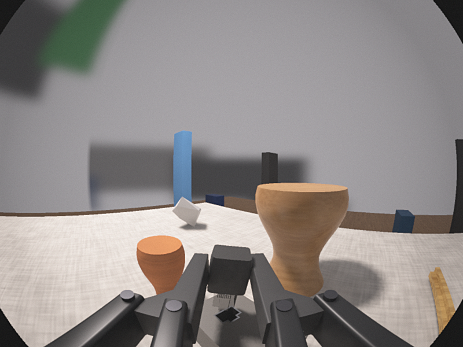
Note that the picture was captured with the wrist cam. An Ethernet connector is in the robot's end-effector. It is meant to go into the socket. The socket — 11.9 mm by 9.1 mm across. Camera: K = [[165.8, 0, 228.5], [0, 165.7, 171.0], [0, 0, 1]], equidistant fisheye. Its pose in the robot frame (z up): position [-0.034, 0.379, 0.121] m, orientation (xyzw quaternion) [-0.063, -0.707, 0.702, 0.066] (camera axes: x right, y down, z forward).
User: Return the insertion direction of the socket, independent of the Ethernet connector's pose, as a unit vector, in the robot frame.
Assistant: [0.00, 0.00, -1.00]
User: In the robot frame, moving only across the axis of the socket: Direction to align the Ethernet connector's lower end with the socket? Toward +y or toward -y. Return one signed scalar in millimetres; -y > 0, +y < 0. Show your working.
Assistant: Move to the right ≈ 2.3 mm, along [-0.99, 0.16, 0.00]
Move away from the viewer ≈ -3.5 mm, along [-0.16, -0.99, 0.00]
y: 2.3 × 0.16 + -3.5 × -0.99 = 3.8 mm
So: -3.8
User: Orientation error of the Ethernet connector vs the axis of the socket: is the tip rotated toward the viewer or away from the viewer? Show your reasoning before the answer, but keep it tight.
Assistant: If it were straight, the Ethernet connector would be seen about 44° from end-on
It's seen about 36° from end-on
Its top leans 44 - 36 = 8° toward the viewer, so its tip points away from the viewer
So: away
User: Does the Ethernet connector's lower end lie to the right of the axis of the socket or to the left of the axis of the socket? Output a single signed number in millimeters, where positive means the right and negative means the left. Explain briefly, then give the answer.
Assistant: Tip at (223, 303), socket at (227, 314)
Gap along the axis ≈ 6.4 mm
Pushed straight in, it lands at (223, 310)
Its miss has a component of 4.1 px to the left
Scale that way ≈ 1.8 px/mm
Offset = 4.1 / 1.8 = 2.3 mm
So: -2.3
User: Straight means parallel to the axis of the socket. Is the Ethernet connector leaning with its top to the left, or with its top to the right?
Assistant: Top to the right
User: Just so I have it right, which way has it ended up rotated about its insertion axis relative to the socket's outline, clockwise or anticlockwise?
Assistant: Clockwise
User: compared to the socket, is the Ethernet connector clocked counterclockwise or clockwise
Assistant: clockwise
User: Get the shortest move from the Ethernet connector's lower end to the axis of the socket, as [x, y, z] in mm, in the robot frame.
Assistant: [-1.7, 3.8, 0.0]
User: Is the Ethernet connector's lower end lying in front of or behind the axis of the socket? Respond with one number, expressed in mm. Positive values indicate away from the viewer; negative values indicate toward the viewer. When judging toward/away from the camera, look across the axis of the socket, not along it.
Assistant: 3.5
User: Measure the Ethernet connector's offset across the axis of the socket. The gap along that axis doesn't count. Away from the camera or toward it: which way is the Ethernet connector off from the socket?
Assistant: away
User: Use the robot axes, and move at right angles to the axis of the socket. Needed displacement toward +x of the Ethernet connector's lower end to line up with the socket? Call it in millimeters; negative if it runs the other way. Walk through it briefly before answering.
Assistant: Move to the right ≈ 2.3 mm, along [-0.99, 0.16, 0.00]
Move away from the viewer ≈ -3.5 mm, along [-0.16, -0.99, 0.00]
x: 2.3 × -0.99 + -3.5 × -0.16 = -1.7 mm
So: -1.7
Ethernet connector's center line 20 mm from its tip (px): (227, 280)
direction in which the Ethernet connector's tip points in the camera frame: [-0.12, 0.98, 0.15]
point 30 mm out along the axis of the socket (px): (227, 274)
